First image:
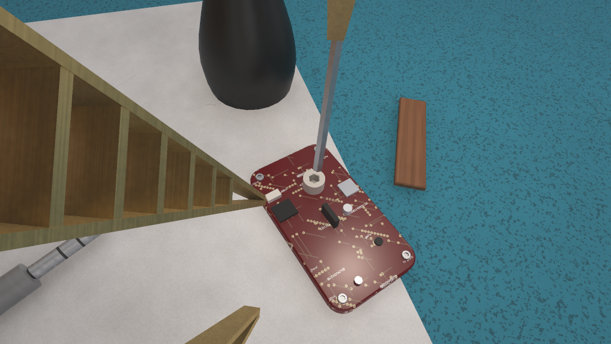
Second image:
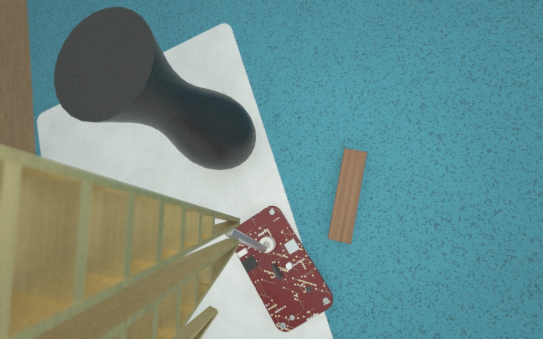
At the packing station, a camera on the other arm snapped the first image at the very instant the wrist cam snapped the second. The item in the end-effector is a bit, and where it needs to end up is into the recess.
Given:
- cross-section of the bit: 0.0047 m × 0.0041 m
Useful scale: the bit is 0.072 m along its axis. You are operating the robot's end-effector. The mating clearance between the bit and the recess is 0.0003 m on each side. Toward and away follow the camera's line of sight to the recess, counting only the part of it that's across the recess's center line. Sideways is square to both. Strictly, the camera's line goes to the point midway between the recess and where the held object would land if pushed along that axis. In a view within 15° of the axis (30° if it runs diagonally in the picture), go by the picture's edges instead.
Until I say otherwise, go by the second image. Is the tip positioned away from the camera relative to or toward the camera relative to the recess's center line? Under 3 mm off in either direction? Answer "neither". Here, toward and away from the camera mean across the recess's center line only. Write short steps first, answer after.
The second image: tip at (263, 248), recess at (266, 244)
The first image: tip at (317, 169), recess at (314, 178)
Let g be the gap along the axis, d the offset away from the second image's camera, and s the offset downward in the second image
s ≈ 1.6 mm
In the second image it looks 2.6 mm out along the axis: 0.3 g + 0.96 d - 0.01 s = 2.6
In the first image it looks 4.1 mm out along the axis: 0.57 g - 0.49 d - 0.66 s = 4.1
Solving: g = 9.0 mm, d = -0.1 mm
Answer: neither
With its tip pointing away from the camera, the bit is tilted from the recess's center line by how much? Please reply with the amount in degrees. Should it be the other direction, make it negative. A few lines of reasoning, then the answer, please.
Tip at (263, 248)
50 mm back along its center line: (242, 238)
If it were straight, that would be at (236, 265)
The difference has a component of 16.5 px toward the camera
At about 1.93 px/mm, that's 16.5 / 1.93 = 8.5 mm
Its back end leans asin(8.5 / 50) = 10° that way, so its tip points away from the camera
Answer: 10
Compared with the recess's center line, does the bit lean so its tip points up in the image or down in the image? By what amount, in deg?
11° down
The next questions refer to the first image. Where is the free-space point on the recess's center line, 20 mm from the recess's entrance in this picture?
(317, 152)
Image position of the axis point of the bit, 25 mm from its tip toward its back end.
(324, 122)
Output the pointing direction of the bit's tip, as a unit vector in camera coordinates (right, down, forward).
[-0.10, 0.76, 0.64]
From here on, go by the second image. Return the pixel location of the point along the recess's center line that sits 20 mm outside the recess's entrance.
(257, 249)
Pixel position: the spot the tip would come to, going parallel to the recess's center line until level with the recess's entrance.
(267, 246)
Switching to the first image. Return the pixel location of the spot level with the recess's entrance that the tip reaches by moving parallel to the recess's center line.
(316, 180)
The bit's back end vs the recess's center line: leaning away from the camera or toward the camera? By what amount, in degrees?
15° away
